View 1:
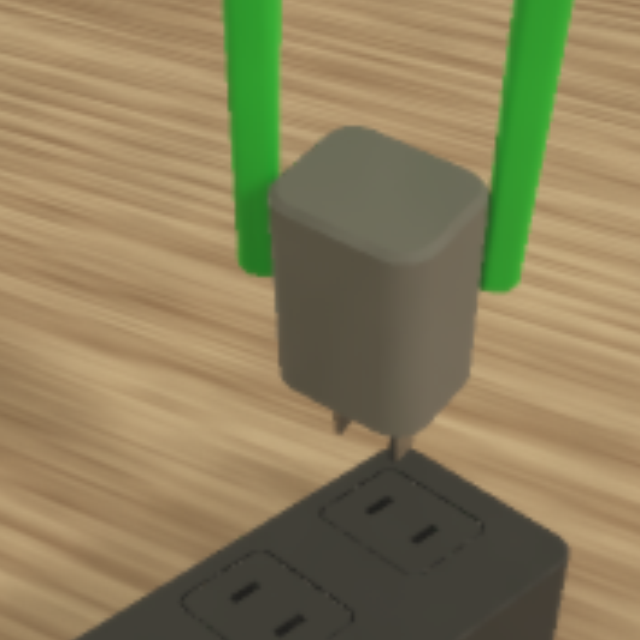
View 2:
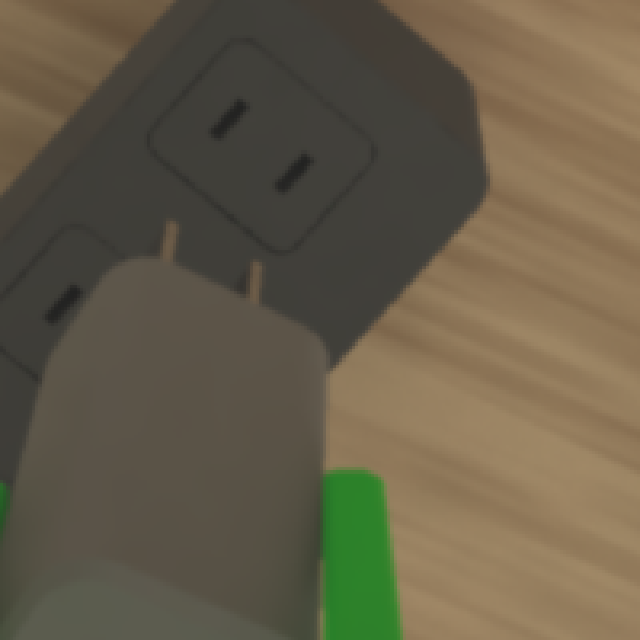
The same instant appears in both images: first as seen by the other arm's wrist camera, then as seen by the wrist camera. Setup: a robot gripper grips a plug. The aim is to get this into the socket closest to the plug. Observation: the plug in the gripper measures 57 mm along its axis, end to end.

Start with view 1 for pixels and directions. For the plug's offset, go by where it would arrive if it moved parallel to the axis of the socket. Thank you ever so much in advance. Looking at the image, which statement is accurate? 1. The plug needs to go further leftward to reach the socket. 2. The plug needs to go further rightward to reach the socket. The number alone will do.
2

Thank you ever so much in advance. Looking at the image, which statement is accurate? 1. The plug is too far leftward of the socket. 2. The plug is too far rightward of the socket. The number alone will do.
1

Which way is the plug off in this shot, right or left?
It's off to the left.

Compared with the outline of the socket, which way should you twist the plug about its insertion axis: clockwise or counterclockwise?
Twist it clockwise.

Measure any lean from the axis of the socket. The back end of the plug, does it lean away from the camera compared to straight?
No

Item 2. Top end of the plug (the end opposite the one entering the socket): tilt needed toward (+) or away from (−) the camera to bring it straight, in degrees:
-11°

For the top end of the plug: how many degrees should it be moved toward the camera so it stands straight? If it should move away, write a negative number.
-11°

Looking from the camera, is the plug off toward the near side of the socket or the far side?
Near side

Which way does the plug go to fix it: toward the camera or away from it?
Away from the camera, 3 mm.

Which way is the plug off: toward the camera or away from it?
Toward the camera, 3 mm.

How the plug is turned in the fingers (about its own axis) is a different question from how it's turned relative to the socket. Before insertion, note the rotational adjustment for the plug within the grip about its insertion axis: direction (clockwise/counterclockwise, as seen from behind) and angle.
Counterclockwise, 31°

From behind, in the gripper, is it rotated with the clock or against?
with
